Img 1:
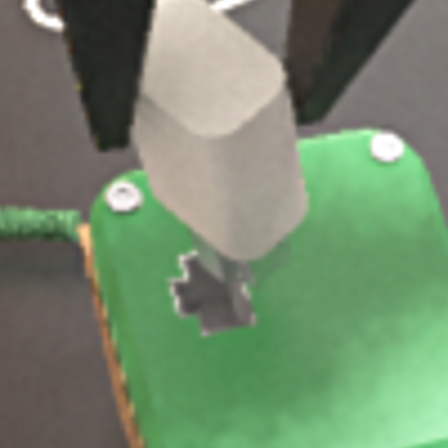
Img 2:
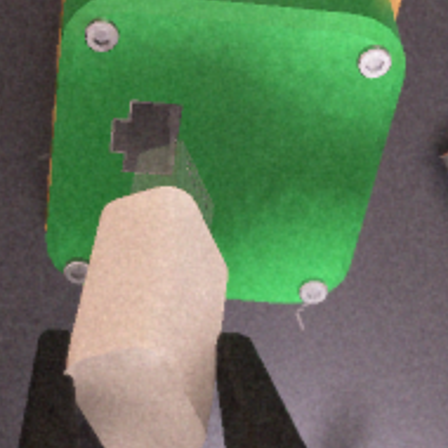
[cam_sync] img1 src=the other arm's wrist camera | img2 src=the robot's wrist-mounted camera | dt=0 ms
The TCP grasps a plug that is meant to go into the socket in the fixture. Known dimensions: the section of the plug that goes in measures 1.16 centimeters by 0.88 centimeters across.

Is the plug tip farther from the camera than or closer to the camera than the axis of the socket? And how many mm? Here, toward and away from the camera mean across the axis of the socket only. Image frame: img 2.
0 mm
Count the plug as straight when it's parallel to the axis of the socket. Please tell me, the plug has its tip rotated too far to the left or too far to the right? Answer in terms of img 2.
Too far to the right.
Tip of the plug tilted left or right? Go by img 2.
Right
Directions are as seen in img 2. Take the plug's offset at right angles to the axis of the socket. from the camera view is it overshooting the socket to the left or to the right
to the right
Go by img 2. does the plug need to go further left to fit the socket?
yes
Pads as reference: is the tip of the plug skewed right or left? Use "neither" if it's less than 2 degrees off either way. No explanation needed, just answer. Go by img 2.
right
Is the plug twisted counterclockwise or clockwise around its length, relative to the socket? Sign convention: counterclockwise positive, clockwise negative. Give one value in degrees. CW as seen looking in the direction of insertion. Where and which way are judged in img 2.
30
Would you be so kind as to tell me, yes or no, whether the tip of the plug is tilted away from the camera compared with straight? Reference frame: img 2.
Yes
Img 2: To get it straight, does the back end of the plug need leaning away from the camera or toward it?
Away from the camera
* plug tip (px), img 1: [243, 247]
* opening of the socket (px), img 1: [218, 290]
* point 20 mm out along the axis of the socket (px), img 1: [218, 222]
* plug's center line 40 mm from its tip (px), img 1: [202, 90]
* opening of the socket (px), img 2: [151, 138]
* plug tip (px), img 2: [177, 178]
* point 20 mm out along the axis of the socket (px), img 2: [152, 225]
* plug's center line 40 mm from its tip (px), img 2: [142, 374]
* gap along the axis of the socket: 10 mm
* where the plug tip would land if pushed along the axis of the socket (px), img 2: [176, 137]
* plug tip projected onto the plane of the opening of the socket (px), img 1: [242, 280]
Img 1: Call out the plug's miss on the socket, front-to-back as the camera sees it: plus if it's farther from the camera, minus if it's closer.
+2 mm
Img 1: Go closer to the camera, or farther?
Closer.
